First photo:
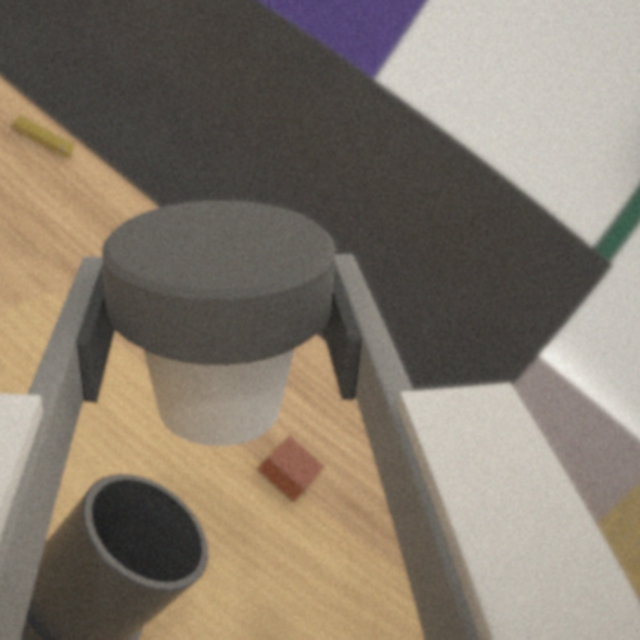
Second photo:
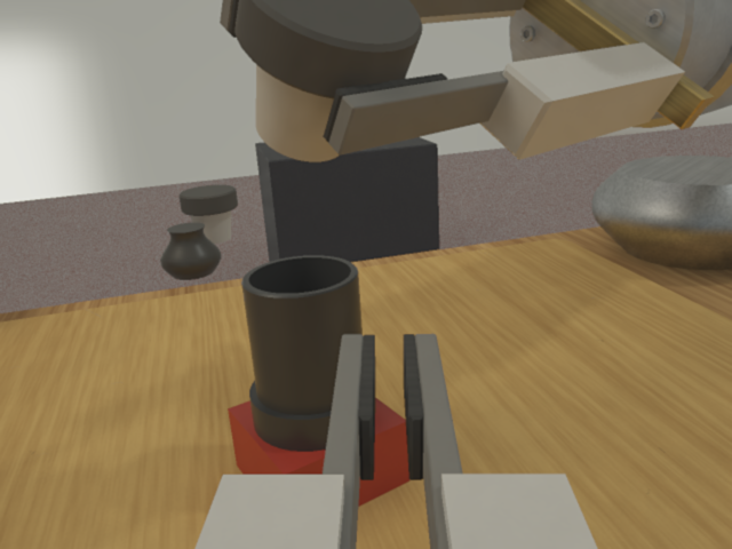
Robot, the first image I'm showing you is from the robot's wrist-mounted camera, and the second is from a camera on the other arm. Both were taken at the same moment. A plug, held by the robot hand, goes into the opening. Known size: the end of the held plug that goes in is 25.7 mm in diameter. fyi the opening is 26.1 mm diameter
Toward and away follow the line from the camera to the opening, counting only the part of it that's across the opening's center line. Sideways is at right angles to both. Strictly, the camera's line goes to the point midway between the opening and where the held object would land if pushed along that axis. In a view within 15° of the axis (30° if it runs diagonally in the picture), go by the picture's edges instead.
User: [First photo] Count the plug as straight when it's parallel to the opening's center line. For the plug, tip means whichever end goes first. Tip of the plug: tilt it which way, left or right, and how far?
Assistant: 30° to the left
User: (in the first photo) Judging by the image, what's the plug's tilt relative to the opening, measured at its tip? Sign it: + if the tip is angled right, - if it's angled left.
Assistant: 30°
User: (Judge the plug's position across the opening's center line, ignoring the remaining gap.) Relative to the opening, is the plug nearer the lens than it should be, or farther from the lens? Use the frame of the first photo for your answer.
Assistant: Nearer
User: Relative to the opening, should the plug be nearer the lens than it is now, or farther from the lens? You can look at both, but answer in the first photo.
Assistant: Farther
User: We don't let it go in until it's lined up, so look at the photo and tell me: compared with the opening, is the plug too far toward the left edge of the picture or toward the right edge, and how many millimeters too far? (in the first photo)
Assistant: Toward the left edge, 5.4 mm
